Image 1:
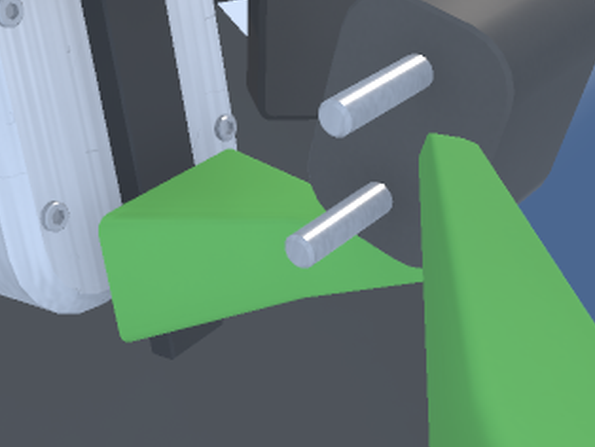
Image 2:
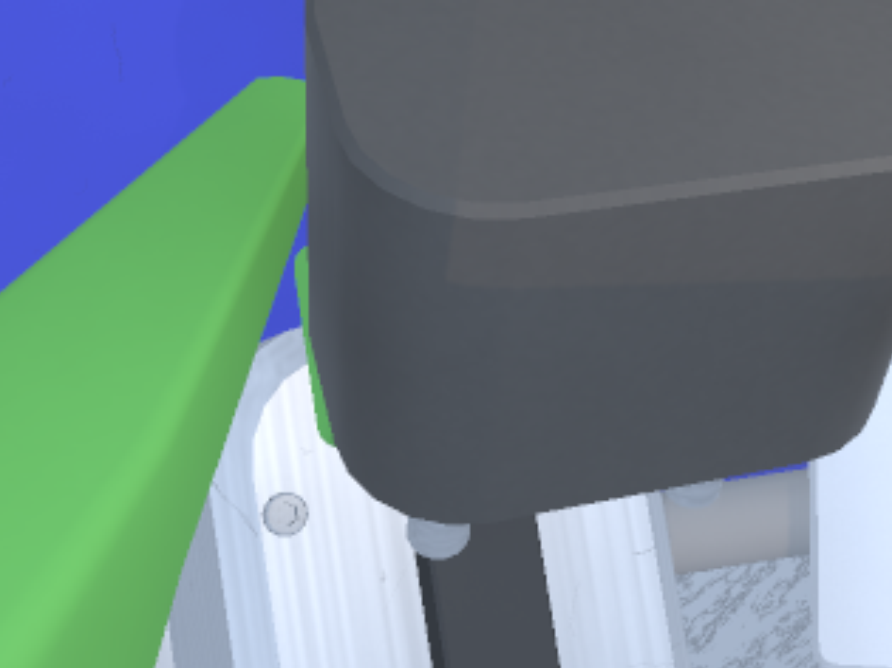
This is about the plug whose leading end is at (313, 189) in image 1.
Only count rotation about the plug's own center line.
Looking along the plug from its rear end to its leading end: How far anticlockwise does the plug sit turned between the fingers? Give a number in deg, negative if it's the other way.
24

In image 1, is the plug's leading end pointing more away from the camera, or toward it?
Toward
